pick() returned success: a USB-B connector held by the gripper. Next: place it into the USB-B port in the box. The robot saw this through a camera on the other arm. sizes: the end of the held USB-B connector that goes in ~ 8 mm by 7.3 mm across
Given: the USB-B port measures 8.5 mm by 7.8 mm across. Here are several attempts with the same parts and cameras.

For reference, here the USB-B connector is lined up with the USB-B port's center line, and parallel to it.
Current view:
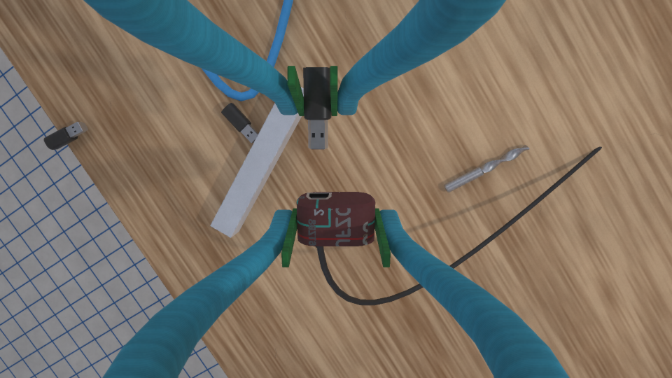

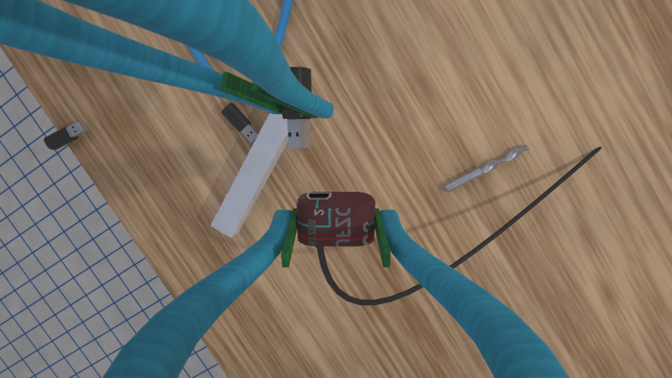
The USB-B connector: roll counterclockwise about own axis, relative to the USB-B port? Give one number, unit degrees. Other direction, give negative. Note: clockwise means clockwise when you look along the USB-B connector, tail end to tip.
-25

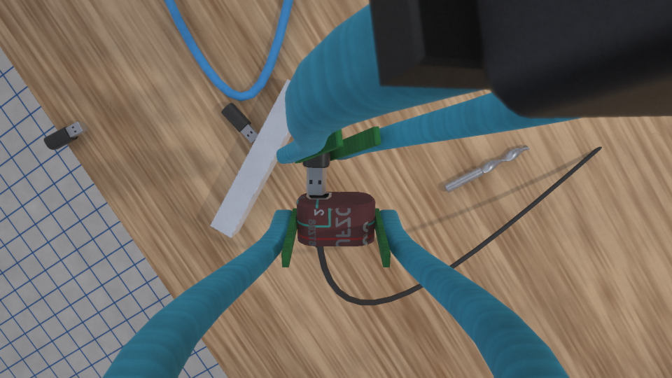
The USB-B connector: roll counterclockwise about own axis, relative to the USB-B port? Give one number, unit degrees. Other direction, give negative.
-3

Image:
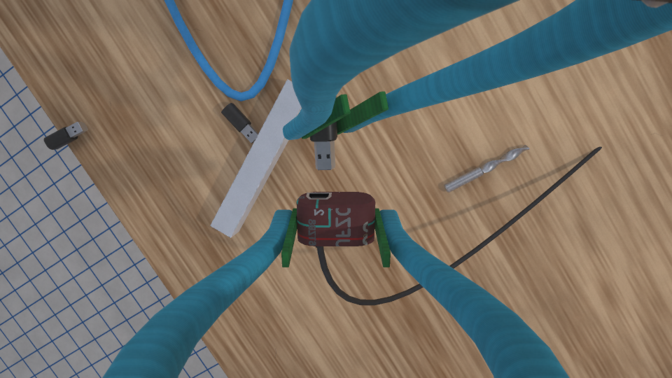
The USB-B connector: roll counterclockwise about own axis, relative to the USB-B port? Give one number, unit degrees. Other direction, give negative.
-4

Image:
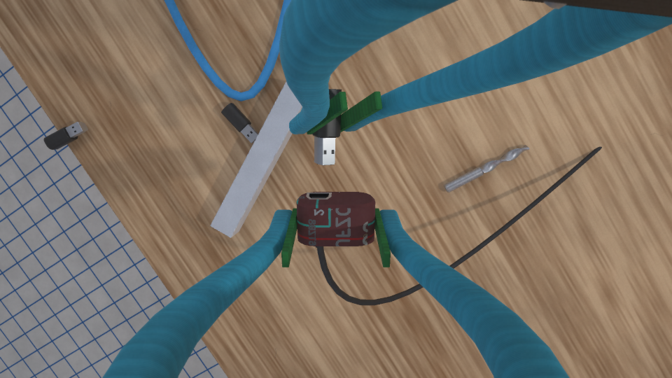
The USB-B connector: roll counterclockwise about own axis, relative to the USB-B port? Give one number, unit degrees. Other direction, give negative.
23

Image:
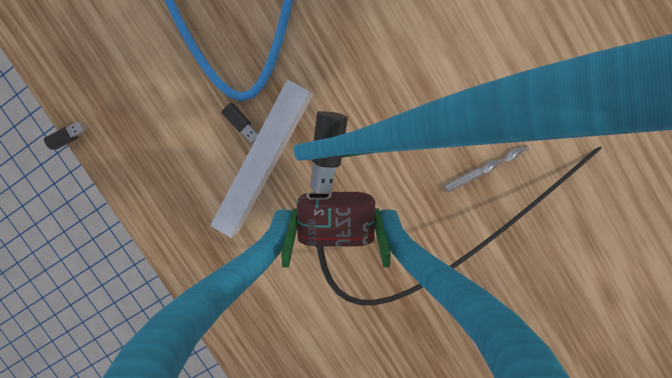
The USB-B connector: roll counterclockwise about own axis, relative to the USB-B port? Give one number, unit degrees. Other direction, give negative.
25

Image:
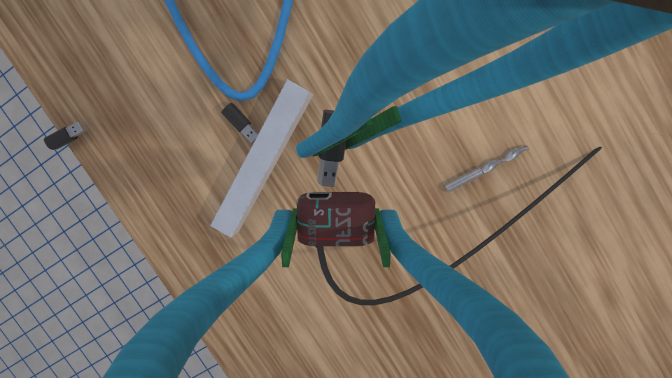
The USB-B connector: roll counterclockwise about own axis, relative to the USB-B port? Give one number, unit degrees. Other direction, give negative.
10

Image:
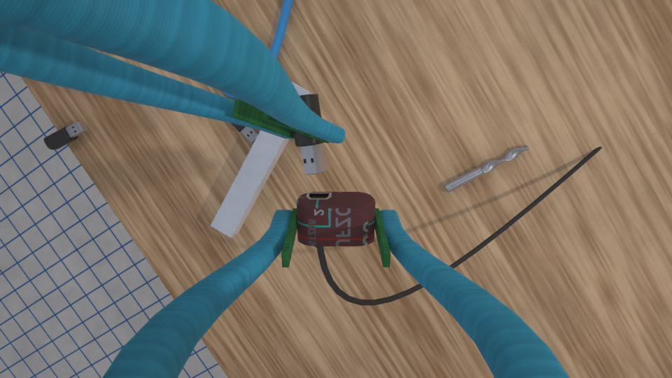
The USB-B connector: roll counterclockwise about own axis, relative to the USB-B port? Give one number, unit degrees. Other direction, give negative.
-25
